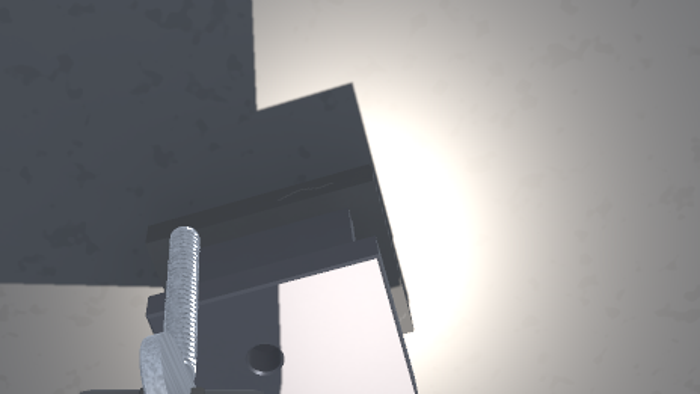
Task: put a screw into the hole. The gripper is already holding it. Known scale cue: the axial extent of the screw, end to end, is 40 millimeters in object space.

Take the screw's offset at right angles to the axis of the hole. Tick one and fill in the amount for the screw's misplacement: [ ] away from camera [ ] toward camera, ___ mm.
Toward camera, 23 mm

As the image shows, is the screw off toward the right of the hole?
No

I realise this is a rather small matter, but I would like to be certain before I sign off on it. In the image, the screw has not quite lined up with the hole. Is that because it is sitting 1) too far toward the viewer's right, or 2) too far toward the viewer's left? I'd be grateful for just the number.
2

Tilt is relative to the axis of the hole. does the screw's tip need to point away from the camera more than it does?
yes

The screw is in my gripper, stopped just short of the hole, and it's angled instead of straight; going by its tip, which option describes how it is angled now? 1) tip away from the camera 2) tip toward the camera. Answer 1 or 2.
2
